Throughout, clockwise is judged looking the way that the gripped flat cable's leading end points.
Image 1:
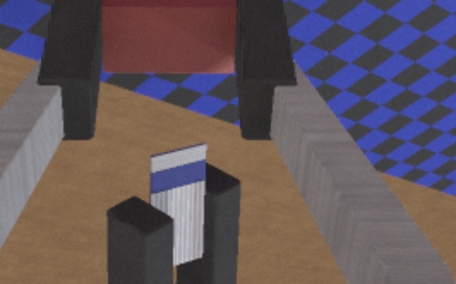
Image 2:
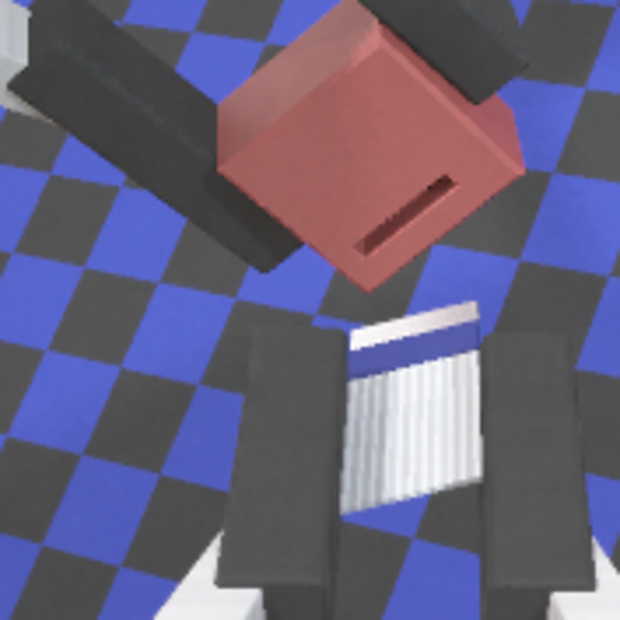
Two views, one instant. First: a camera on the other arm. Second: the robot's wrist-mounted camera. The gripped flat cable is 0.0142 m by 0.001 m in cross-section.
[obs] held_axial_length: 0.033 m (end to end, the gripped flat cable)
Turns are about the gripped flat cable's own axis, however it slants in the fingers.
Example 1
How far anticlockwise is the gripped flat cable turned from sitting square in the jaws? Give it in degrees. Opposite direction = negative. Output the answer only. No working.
+18.2

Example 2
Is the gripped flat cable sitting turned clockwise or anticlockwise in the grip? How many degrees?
Anticlockwise, 18.2 degrees
